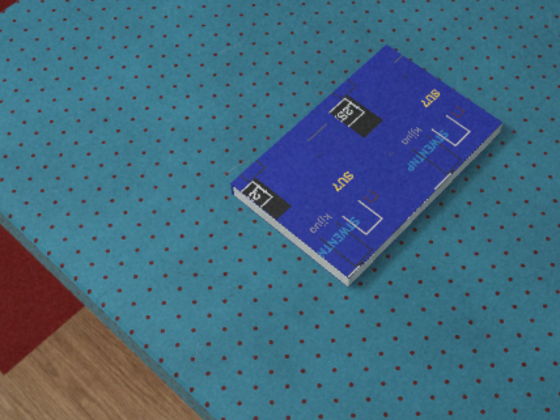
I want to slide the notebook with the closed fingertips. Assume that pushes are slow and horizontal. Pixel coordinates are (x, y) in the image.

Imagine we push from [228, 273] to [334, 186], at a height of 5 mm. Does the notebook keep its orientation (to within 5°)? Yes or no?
Yes
